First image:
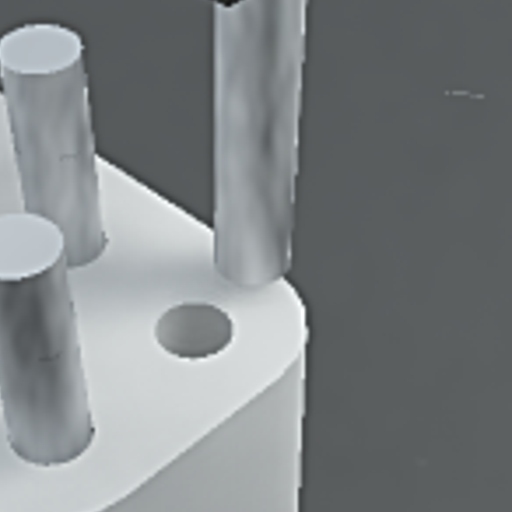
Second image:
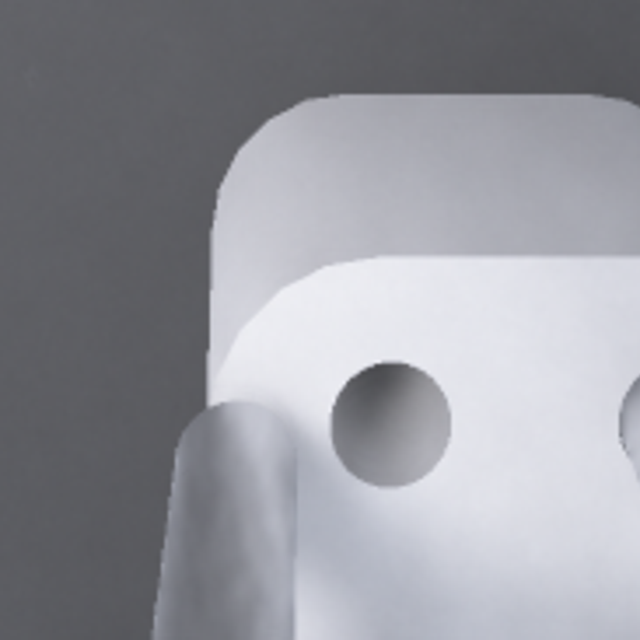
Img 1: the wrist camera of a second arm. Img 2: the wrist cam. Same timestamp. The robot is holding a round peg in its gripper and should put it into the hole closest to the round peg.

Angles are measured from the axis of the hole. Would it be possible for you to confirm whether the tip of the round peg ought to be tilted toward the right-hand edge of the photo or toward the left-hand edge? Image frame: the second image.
It ought to be tilted toward the left-hand edge.
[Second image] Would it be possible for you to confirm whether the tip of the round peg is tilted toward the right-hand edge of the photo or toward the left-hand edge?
It is tilted toward the right-hand edge.
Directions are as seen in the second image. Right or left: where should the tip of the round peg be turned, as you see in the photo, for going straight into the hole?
left
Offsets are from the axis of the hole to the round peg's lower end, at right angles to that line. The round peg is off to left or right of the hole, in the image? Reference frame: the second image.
Left
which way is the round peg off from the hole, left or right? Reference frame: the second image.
left
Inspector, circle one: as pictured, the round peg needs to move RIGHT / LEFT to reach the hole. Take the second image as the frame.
Right
